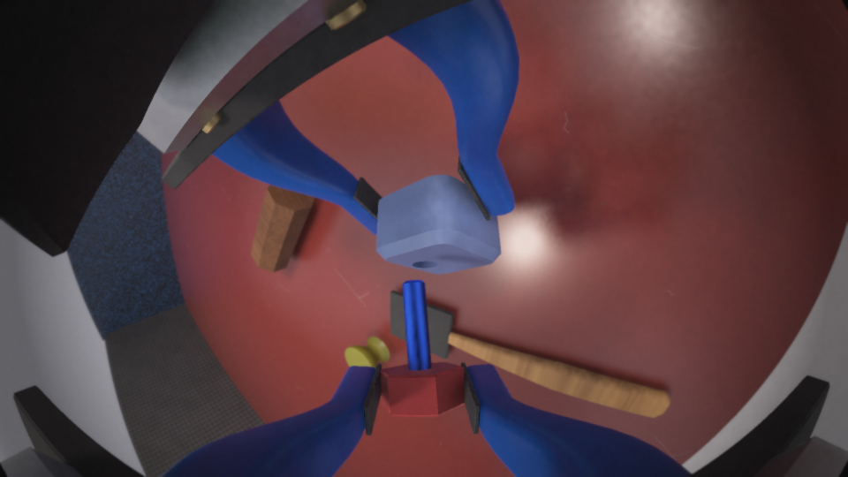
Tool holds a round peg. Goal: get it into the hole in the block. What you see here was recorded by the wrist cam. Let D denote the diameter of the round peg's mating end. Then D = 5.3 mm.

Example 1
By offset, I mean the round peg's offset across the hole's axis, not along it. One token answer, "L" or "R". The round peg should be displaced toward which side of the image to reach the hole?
R
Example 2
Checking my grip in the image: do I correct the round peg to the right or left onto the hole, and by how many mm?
Right, 3.0 mm
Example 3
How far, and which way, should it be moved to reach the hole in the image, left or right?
3.0 mm right
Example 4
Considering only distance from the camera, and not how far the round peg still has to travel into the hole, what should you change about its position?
Move it farther from the camera
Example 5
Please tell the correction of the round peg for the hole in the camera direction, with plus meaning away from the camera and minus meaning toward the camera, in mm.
+11.0 mm
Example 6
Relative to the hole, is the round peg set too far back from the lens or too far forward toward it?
Too far forward toward the lens, 11.0 mm.
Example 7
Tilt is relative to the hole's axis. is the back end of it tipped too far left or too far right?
right
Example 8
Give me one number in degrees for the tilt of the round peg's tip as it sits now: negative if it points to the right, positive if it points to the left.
+3.6°
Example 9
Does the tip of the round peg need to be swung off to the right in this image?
Yes.
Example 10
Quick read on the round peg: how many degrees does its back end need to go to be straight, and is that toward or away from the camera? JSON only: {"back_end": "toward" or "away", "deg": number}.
{"back_end": "toward", "deg": 4.2}
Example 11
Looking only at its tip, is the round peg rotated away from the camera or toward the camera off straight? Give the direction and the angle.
Toward the camera, 4.2°
